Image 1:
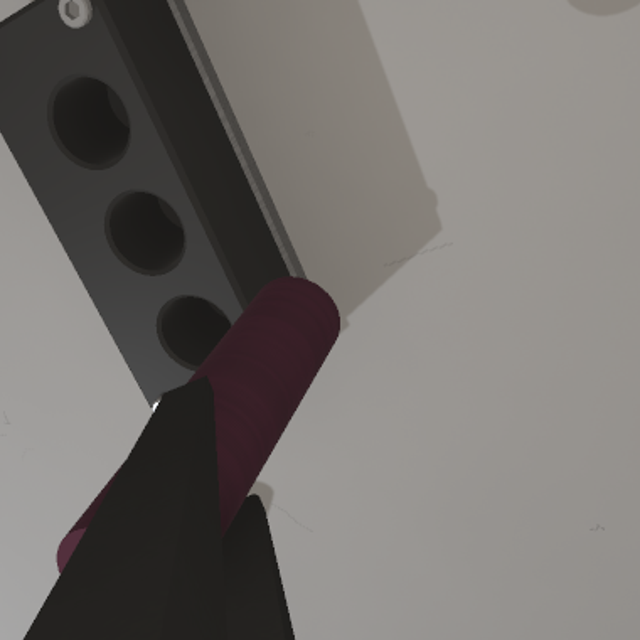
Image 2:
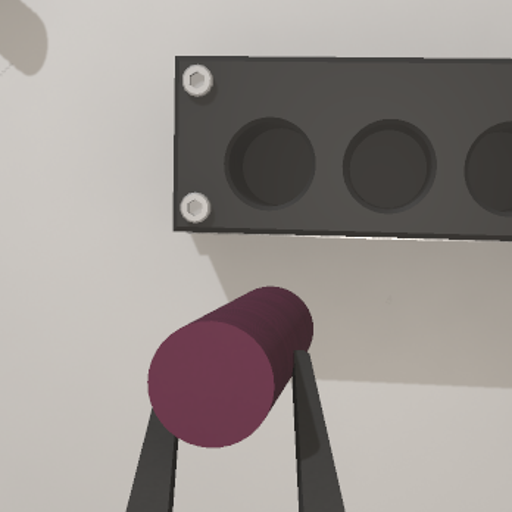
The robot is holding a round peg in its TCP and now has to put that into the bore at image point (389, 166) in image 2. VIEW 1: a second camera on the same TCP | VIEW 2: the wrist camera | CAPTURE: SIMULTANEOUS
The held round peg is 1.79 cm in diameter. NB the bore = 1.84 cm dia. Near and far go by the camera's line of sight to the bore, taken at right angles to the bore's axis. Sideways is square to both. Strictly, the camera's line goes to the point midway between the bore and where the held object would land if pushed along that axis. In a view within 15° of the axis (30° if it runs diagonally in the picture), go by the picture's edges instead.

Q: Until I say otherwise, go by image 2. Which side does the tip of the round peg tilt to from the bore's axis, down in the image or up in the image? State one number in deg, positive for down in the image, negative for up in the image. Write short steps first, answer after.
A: Tip at (270, 329)
50 mm back along its center line: (236, 360)
If it were straight, that would be at (240, 368)
The difference has a component of 7.2 px up in the image
At about 6.07 px/mm, that's 7.2 / 6.07 = 1.2 mm
Its rear end leans asin(1.2 / 50) = 1° that way, so its tip points down in the image
=> 1

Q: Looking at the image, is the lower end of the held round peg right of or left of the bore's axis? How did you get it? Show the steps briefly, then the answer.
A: Tip at (270, 329), bore at (389, 166)
Gap along the axis ≈ 17.8 mm
Pushed straight in, it lands at (278, 319)
Its miss has a component of 108.7 px left
Scale that way ≈ 4.54 px/mm
Offset = 108.7 / 4.54 = 23.9 mm
=> Left

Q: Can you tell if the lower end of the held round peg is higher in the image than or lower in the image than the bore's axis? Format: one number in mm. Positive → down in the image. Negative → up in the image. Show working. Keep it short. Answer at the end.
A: Tip at (270, 329), bore at (389, 166)
Gap along the axis ≈ 17.8 mm
Pushed straight in, it lands at (278, 319)
Its miss has a component of 153.0 px down in the image
Scale that way ≈ 4.55 px/mm
Offset = 153.0 / 4.55 = 33.6 mm
=> 33.6
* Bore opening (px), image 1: (144, 233)
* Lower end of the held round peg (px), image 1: (296, 318)
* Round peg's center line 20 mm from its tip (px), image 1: (261, 369)
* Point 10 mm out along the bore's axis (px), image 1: (124, 250)
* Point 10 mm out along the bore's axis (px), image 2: (389, 165)
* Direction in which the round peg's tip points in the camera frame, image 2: [0.14, -0.14, 0.98]
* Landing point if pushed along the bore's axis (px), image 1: (320, 282)

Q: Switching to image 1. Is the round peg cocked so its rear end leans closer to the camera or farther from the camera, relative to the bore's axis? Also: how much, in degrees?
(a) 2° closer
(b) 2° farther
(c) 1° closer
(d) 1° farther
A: b
